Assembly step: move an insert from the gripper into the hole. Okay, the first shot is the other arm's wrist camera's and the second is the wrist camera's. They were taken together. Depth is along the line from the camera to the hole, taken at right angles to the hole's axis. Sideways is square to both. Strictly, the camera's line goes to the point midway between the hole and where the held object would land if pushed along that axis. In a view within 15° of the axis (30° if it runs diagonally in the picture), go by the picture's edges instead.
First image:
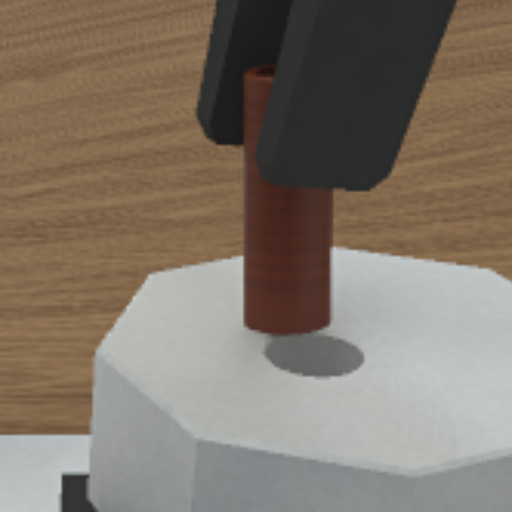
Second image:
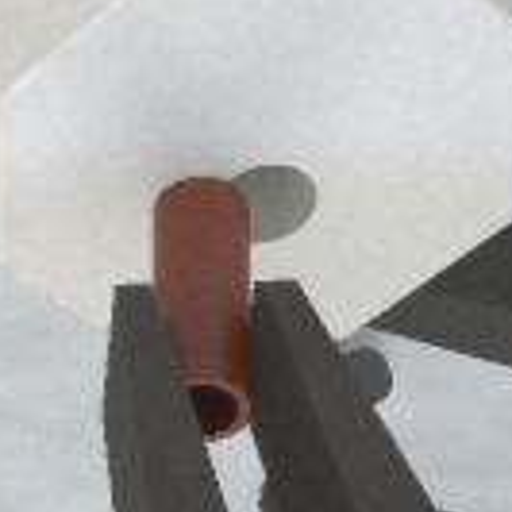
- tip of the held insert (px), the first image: (286, 322)
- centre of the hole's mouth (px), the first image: (314, 355)
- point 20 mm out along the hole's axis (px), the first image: (338, 136)
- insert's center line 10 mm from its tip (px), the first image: (288, 212)
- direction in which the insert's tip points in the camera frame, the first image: [0.07, 0.93, 0.37]
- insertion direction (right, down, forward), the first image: [0.01, 0.86, 0.51]
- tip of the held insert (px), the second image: (200, 212)
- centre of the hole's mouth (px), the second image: (264, 204)
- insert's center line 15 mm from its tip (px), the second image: (200, 342)
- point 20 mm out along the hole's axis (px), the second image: (313, 381)
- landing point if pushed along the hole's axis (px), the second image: (199, 205)
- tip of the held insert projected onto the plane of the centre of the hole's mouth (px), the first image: (286, 330)
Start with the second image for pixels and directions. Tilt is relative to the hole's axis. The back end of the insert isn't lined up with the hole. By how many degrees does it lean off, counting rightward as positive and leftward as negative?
-9°
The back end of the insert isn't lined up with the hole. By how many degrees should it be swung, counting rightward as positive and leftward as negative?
+9°
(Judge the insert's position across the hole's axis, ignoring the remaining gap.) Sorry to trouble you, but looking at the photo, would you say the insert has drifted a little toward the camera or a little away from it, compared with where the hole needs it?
toward
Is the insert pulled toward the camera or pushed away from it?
pulled
